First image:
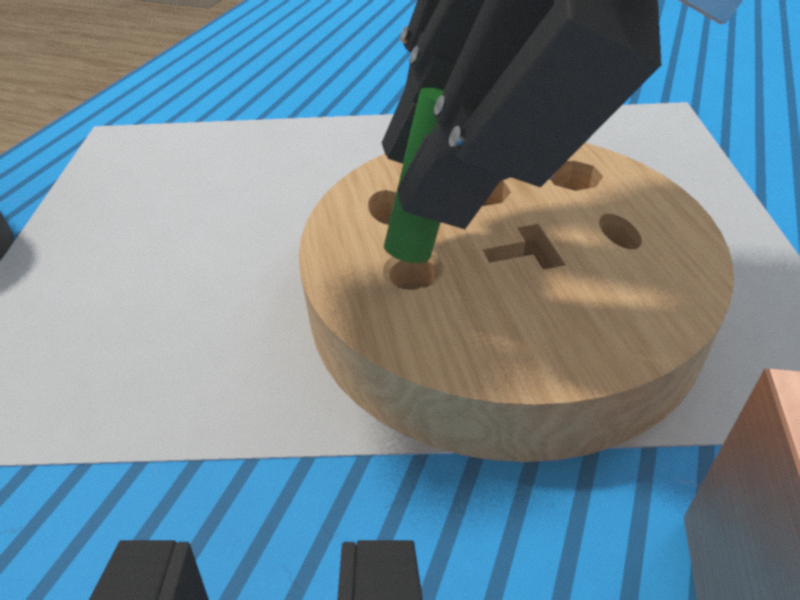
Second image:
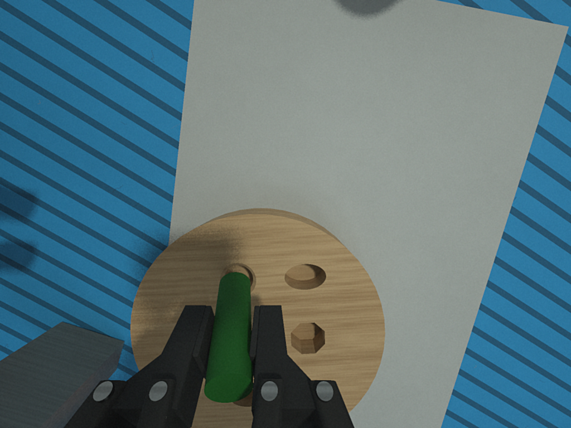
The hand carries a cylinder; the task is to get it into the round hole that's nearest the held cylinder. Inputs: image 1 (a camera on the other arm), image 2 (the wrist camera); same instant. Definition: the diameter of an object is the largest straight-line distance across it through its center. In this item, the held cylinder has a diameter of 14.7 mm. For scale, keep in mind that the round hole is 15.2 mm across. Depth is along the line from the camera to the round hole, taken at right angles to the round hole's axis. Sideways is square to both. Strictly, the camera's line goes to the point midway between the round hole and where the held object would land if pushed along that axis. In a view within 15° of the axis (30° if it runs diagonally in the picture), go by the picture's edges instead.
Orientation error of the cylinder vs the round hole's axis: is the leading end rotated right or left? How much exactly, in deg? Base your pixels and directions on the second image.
14 deg left
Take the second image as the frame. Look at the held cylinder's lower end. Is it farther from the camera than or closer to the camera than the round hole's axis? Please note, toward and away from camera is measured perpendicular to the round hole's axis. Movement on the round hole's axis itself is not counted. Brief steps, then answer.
The second image: leading end at (235,284), round hole at (238,280)
The first image: leading end at (407,250), round hole at (413,269)
Let g be the gap along the axis, d the offset away from the second image's camera, and s the offset to the right in the second image
s ≈ -0.6 mm
In the second image it looks 2.1 mm out along the axis: 0.44 g + 0.9 d = 2.1
In the first image it looks 5.8 mm out along the axis: 0.76 g - 0.17 d + 0.63 s = 5.8
Solving: g = 7.8 mm, d = -1.5 mm
=> Closer
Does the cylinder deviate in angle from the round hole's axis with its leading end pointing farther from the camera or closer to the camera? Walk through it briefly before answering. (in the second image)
Leading end at (235,284)
30 mm back along its center line: (231,340)
If it were straight, that would be at (218,320)
The difference has a component of 15.5 px farther from the camera
At about 2.54 px/mm, that's 15.5 / 2.54 = 6.1 mm
Its tail end leans asin(6.1 / 30) = 12° that way, so its leading end points closer to the camera
=> Closer
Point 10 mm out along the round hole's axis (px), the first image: (412,244)
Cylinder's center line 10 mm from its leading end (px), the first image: (415,220)
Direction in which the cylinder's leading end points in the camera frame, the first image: [-0.22, 0.83, 0.52]
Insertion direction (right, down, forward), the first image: [0.04, 0.73, 0.69]
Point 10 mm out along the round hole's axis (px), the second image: (234,289)
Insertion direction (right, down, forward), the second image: [0.00, -0.15, 0.99]
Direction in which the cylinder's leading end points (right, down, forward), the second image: [-0.14, -0.43, 0.89]
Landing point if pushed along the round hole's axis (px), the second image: (238,277)
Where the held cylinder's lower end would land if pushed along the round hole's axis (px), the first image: (408,270)
